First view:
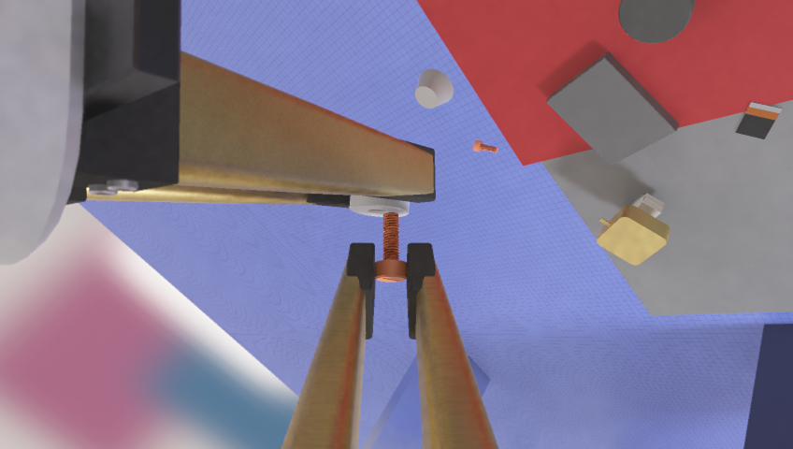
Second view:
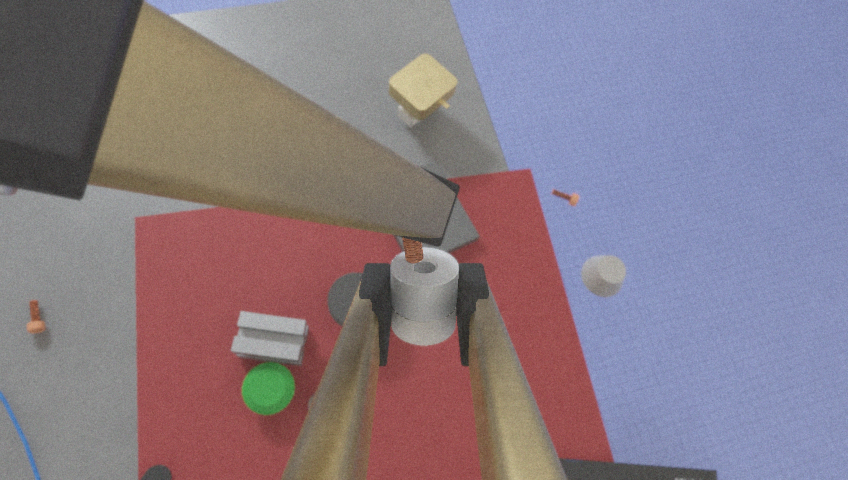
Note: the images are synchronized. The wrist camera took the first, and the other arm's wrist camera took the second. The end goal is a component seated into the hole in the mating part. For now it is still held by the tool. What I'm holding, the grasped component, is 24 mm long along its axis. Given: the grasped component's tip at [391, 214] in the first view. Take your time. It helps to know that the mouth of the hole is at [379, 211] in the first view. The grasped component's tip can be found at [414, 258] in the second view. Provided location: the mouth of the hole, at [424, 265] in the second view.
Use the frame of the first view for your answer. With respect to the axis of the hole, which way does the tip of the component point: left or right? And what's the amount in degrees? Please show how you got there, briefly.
Tip at [391, 214]
20 mm back along its center line: [391, 268]
If it were straight, that would be at [386, 269]
The difference has a component of 4.1 px right
At about 2.8 px/mm, that's 4.1 / 2.8 = 1.5 mm
Its rear end leans asin(1.5 / 20) = 4° that way, so its tip points left
Answer: left, 4°
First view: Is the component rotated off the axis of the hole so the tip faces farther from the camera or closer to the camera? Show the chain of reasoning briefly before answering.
If it were straight, the component would be seen about 80° from end-on
It's seen about 72° from end-on
Its rear end leans 80 - 72 = 8° closer to the camera, so its tip points farther from the camera
Answer: farther
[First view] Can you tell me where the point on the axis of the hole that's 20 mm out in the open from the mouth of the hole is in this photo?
[374, 266]
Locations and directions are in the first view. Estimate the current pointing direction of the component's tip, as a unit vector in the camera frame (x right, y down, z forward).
[0.00, -0.96, 0.28]
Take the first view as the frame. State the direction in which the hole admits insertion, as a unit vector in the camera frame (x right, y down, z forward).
[0.08, -0.98, 0.16]
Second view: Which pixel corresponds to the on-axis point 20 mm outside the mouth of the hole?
[425, 209]
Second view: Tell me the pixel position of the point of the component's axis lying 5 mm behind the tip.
[412, 245]
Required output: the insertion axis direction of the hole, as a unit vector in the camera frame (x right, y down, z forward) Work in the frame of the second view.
[-0.02, 0.85, 0.53]
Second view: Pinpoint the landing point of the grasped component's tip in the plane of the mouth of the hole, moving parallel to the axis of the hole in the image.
[414, 259]
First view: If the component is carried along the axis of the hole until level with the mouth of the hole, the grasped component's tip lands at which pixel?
[391, 213]
